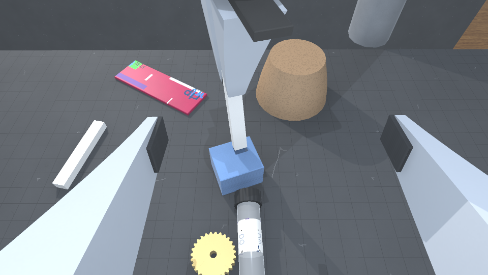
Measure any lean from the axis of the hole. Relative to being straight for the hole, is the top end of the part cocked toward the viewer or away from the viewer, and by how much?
Away from the viewer, 11°
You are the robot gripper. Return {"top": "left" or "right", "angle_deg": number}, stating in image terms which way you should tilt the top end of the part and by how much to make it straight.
{"top": "right", "angle_deg": 4}
